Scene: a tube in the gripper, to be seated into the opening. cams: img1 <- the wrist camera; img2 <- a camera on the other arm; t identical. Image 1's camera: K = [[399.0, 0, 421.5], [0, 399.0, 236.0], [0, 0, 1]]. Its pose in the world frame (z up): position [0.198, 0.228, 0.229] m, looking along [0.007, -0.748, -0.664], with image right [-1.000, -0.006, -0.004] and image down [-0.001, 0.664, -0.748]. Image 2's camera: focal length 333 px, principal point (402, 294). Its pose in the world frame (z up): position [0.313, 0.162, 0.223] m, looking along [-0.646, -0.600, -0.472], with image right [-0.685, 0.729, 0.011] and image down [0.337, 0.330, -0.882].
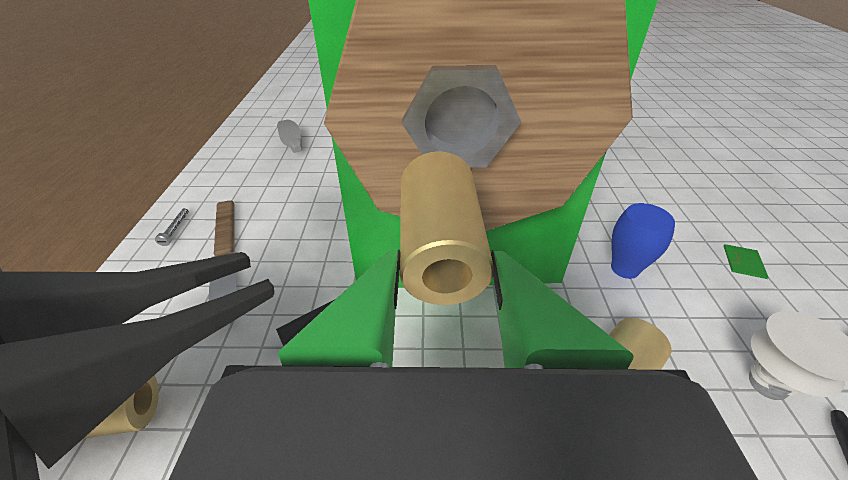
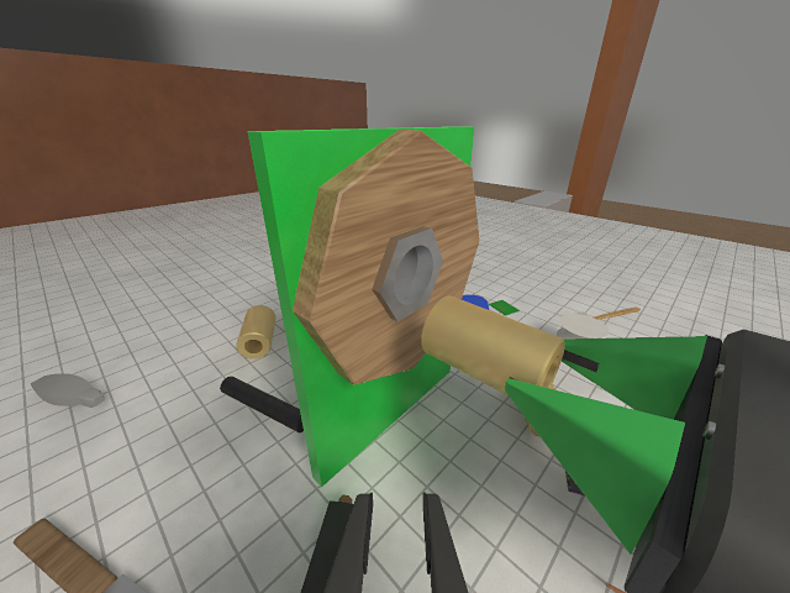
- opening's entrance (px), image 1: (461, 123)
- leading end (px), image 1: (437, 183)
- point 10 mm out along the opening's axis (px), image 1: (464, 132)
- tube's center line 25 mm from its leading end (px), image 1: (440, 218)
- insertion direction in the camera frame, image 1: [-0.03, -0.66, 0.75]
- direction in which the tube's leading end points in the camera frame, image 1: [-0.03, -0.66, 0.75]
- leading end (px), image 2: (440, 325)
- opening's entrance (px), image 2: (414, 275)
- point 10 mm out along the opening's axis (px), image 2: (428, 280)
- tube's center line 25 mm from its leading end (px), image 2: (483, 344)
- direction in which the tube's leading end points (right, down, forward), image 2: [-0.75, -0.32, 0.57]
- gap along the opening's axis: 29.0 mm
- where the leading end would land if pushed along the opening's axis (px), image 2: (399, 306)
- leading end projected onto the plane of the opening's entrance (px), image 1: (433, 151)
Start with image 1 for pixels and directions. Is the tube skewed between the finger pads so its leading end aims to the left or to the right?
left
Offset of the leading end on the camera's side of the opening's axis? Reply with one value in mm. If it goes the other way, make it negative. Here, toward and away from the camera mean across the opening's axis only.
-12.1
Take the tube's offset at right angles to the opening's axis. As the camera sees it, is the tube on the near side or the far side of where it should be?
the far side
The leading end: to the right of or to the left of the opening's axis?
left
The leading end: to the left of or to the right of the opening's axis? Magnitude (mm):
16.0 mm left
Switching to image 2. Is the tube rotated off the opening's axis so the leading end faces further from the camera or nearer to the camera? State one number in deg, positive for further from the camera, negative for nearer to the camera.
0
